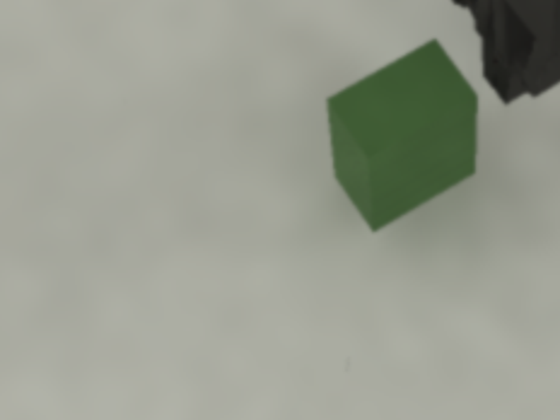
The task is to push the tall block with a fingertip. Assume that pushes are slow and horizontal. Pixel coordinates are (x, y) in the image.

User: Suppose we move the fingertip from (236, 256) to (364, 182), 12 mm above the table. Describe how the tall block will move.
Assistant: It slides along with almost no turn.
